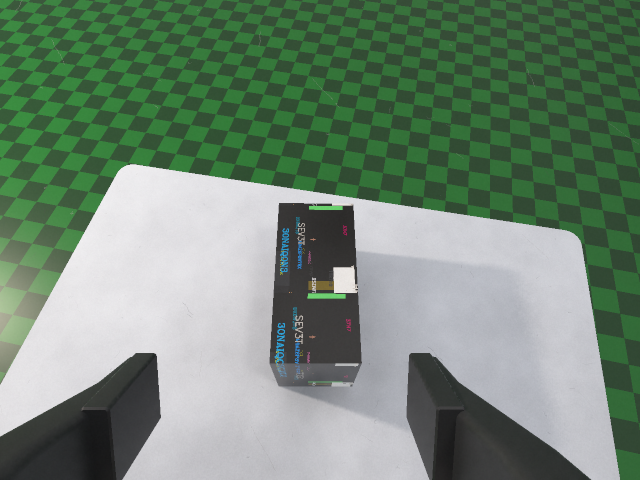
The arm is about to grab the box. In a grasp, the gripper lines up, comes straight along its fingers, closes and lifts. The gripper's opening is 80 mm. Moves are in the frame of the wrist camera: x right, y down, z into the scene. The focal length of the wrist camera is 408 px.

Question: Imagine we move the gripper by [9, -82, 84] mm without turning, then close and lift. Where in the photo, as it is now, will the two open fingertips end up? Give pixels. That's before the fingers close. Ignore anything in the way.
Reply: [240, 174] and [391, 175]

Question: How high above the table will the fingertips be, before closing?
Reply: 79 mm

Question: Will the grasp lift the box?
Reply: No

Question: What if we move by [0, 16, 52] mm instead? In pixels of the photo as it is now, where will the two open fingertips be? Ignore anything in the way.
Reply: [204, 379] and [382, 379]

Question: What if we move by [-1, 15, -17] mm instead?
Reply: [133, 459] and [417, 458]

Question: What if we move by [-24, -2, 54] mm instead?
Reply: [153, 339] and [329, 339]

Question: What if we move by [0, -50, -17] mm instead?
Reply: [136, 230] and [419, 231]

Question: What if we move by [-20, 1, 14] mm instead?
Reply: [117, 374] and [341, 374]

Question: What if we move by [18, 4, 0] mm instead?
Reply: [214, 399] and [461, 398]

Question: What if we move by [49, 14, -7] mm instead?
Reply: [310, 441] and [572, 441]

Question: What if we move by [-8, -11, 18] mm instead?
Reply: [158, 338] and [376, 338]
